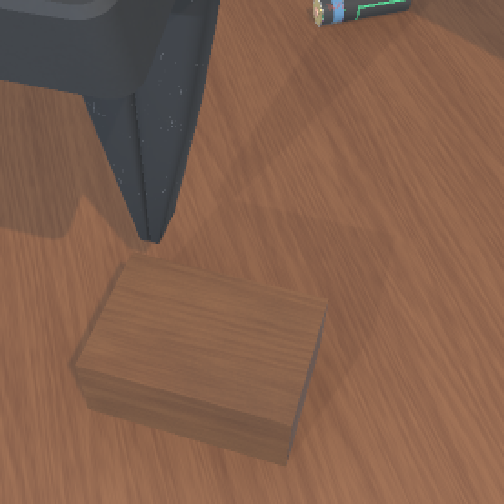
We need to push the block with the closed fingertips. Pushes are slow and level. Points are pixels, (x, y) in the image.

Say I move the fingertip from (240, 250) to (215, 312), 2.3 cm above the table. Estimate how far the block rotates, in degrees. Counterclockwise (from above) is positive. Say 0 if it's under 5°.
0

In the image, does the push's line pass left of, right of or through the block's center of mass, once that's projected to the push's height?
Through it

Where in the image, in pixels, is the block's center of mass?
(206, 355)
